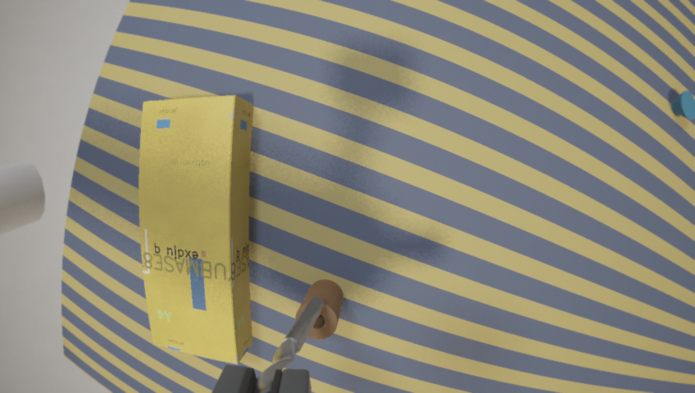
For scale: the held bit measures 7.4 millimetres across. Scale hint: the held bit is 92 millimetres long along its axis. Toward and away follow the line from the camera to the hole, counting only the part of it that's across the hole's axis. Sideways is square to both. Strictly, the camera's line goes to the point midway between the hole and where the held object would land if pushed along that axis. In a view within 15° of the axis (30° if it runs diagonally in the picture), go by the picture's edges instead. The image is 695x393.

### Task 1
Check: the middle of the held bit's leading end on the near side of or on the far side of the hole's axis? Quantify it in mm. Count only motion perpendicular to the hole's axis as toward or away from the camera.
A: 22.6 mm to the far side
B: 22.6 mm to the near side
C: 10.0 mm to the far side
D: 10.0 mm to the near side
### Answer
D

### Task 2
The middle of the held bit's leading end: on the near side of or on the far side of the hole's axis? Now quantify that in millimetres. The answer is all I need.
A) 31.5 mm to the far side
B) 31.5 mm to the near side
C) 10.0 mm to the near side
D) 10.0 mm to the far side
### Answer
C

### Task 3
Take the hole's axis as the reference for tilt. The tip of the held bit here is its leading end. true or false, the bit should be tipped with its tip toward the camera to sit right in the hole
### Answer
false

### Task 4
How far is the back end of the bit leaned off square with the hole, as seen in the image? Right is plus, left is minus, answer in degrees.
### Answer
-4°
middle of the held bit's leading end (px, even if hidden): [317, 303]
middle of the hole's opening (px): [316, 321]
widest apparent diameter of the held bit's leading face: 12 px
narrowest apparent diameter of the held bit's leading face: 11 px
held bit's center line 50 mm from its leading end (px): [283, 358]
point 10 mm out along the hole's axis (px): [312, 330]
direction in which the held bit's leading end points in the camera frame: [0.15, -0.11, 0.98]
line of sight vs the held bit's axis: 28°
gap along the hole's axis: 0.4 mm
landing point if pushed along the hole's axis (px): [317, 302]
